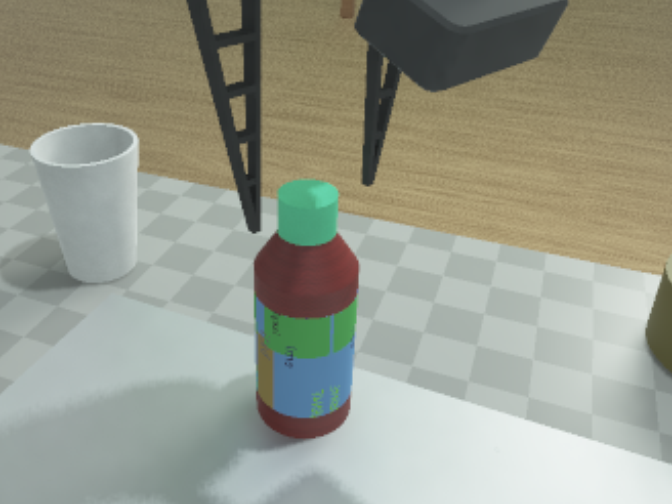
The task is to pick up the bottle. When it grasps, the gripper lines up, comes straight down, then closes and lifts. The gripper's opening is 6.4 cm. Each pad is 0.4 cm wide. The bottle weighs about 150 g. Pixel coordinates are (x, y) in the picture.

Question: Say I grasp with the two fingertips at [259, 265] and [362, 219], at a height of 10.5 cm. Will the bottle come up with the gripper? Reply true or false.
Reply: true
